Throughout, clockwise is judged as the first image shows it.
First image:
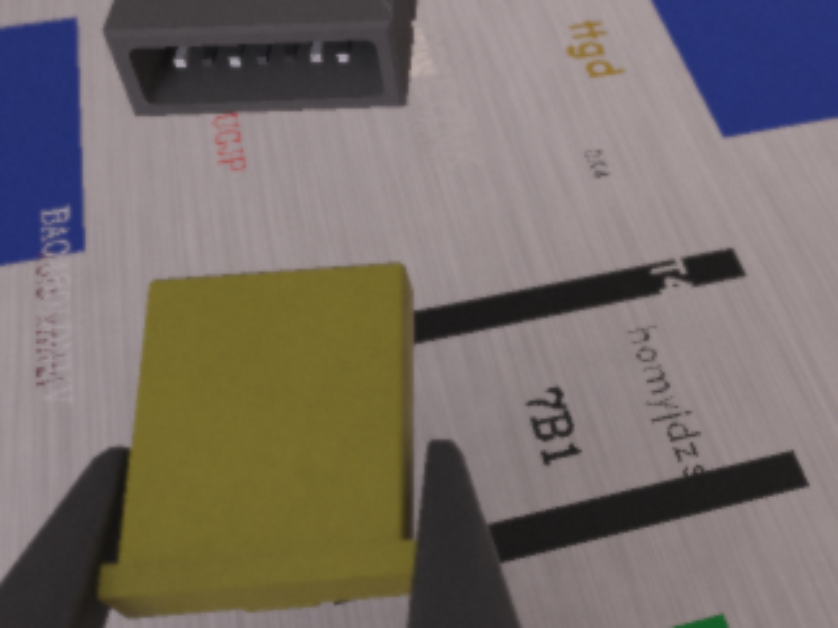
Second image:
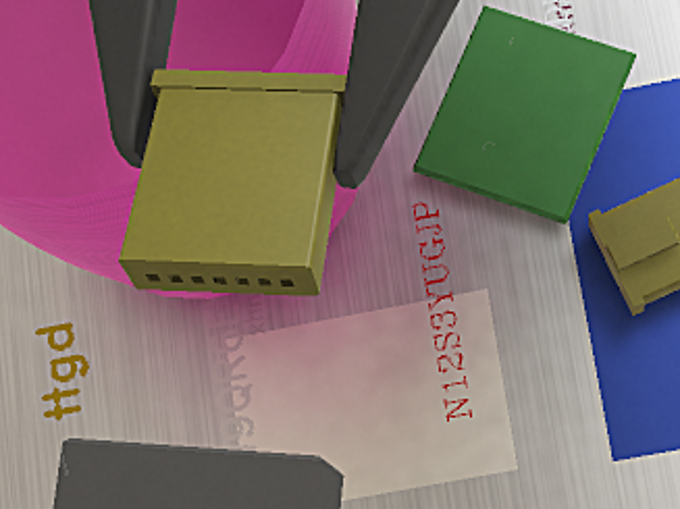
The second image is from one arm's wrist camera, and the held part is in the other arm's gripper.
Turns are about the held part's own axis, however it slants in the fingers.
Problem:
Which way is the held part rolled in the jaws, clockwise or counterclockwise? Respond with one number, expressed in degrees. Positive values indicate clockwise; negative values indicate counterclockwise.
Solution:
1
